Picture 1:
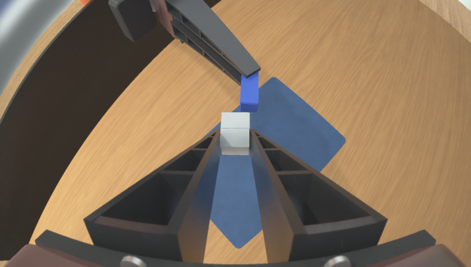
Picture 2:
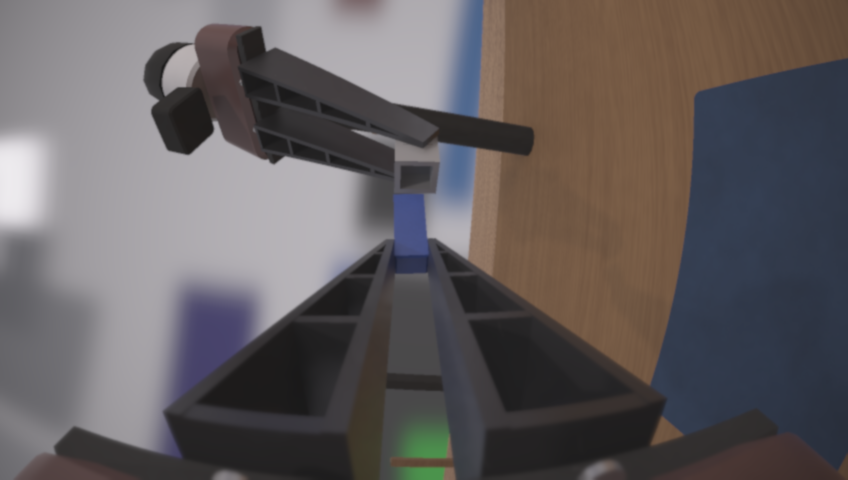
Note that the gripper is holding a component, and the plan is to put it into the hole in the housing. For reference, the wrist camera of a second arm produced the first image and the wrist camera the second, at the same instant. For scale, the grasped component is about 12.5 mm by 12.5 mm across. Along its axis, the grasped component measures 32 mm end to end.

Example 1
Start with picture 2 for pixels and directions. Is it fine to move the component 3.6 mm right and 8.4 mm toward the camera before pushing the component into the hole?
Not yet. Twist the component 2° clockwise, as seen from its rear end. Then make that move, and push it straight in.
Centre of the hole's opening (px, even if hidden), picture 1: [236, 118]
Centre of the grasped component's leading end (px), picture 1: [248, 108]
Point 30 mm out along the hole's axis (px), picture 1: [237, 83]
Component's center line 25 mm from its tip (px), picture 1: [249, 79]
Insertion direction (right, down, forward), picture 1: [-0.04, 0.93, -0.36]
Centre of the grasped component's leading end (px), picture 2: [408, 202]
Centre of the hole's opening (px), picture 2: [416, 177]
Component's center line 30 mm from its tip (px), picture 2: [411, 261]
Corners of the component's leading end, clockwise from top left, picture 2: [395, 194], [421, 193], [420, 211], [396, 211]
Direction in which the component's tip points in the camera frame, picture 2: [-0.06, -0.80, 0.60]
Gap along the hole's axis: 6.6 mm
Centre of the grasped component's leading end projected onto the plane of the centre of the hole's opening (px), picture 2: [408, 192]
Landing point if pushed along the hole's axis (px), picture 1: [248, 116]

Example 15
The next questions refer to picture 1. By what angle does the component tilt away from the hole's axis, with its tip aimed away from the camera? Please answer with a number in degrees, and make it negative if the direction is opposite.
-1
